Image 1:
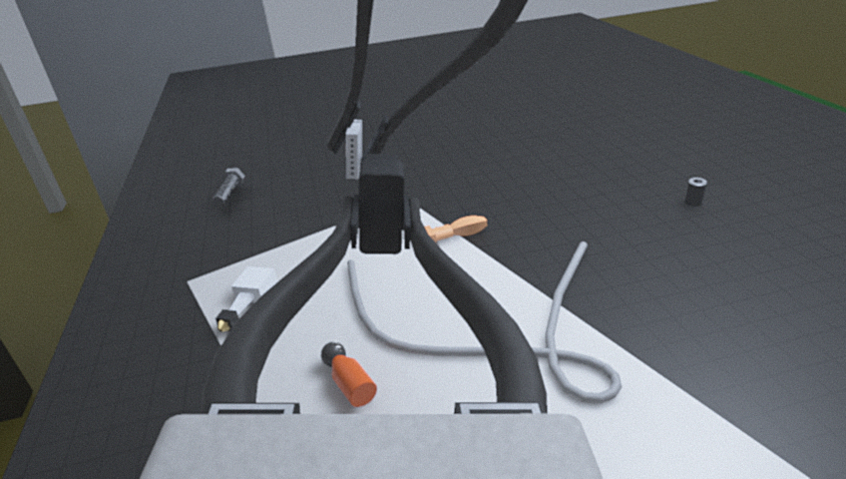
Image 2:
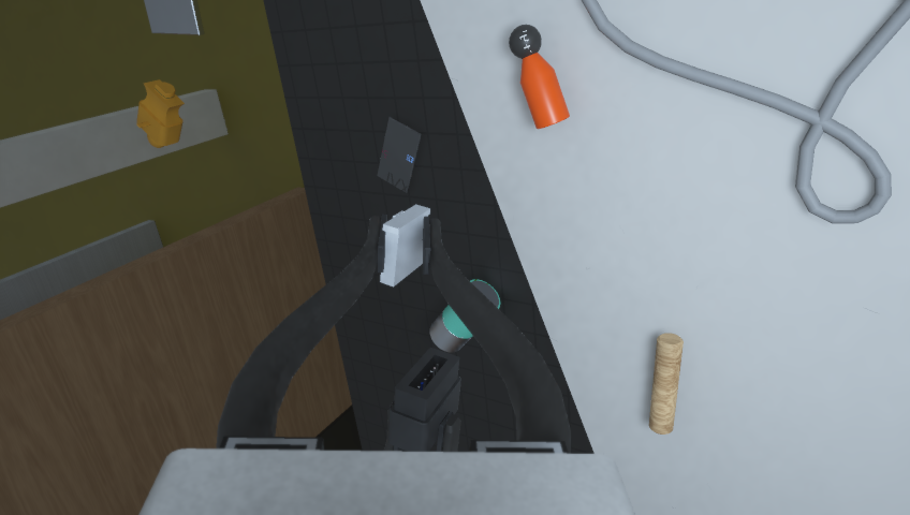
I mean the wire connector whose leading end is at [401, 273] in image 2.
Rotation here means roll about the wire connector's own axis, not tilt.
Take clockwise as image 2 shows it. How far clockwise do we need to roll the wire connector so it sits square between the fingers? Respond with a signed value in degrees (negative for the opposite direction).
-27.3

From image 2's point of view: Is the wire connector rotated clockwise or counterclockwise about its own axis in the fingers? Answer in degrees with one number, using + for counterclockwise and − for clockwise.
-27.3

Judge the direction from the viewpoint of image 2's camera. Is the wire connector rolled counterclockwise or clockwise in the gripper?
clockwise

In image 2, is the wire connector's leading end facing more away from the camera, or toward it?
away
